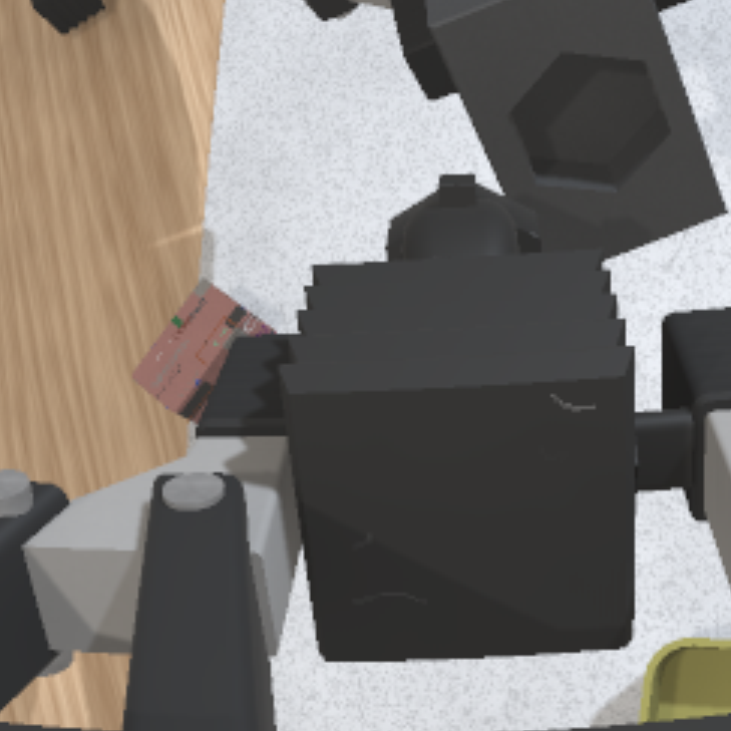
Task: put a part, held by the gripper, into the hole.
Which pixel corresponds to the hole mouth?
[590, 124]
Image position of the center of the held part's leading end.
[465, 251]
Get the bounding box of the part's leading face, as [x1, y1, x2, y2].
[395, 181, 534, 319]
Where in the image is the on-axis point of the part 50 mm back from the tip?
[466, 455]
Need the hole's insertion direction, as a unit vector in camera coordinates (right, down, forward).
[-0.05, -0.40, 0.92]
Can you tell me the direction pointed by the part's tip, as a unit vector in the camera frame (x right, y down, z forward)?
[0.01, -0.20, 0.98]
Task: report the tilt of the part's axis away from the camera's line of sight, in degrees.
20°
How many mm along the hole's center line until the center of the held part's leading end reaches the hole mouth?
13 mm
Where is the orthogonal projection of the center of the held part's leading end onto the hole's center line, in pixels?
[606, 171]
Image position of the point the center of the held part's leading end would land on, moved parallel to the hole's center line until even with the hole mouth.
[459, 200]
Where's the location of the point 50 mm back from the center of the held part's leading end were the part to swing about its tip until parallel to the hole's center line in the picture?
[499, 546]
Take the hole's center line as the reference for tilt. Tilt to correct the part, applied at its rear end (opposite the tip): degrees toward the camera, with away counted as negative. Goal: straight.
-12°
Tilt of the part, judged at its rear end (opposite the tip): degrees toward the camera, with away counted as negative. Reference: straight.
12°
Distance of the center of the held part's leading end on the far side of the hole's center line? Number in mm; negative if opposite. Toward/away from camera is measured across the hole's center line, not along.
7
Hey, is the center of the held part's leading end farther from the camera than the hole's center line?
yes
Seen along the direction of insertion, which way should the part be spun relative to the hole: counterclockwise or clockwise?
It should be spun counterclockwise.
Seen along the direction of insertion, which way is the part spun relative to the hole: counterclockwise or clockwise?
It's spun clockwise.
